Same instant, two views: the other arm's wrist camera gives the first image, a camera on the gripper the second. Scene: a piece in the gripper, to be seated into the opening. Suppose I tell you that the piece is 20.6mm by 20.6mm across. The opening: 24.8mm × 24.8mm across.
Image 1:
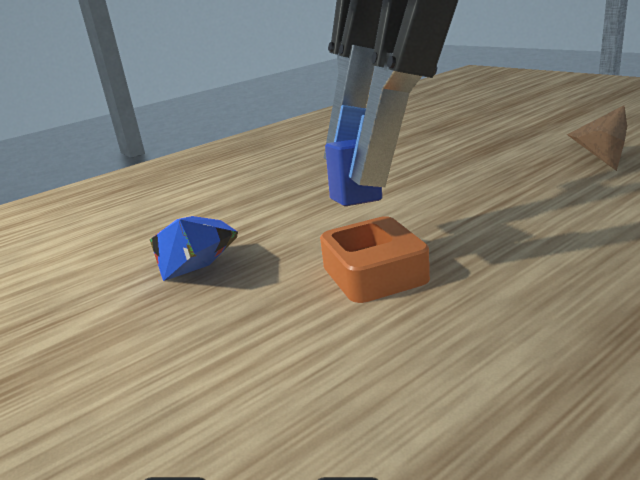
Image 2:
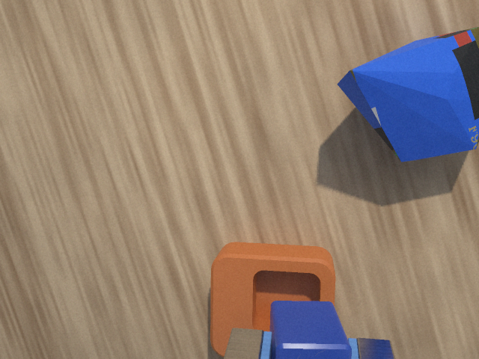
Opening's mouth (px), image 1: (361, 236)
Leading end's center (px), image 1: (355, 199)
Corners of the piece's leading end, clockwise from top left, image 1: (331, 199), (365, 193), (381, 200), (344, 206)
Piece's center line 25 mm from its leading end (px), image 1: (351, 148)
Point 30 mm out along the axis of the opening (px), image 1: (356, 179)
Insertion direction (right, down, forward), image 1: [0.11, 0.89, 0.44]
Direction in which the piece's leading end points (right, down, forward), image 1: [0.09, 0.95, 0.30]
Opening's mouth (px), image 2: (285, 304)
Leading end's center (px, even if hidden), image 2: (300, 328)
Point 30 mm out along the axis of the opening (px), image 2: (281, 341)
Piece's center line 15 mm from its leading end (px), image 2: (306, 353)
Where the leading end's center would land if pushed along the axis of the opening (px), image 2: (301, 307)
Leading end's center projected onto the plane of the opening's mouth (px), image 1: (358, 232)

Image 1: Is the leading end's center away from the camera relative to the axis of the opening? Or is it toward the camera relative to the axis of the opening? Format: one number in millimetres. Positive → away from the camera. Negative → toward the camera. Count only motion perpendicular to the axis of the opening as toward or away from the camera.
6

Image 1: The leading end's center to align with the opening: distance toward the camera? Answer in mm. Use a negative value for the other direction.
6

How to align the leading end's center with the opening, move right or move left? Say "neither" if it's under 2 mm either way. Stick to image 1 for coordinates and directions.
neither

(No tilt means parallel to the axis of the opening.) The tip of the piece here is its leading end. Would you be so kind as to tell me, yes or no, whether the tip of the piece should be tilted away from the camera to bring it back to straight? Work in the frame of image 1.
Yes

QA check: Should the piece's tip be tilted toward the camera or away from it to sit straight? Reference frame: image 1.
The tip should be tilted 9° away from the camera.

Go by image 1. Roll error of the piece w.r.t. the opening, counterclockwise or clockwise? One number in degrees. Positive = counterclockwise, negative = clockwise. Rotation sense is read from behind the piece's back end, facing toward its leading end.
0

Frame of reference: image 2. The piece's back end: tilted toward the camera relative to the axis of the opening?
No

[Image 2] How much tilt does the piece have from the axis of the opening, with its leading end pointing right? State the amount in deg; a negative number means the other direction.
-8

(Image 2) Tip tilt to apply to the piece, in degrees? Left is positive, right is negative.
-8°
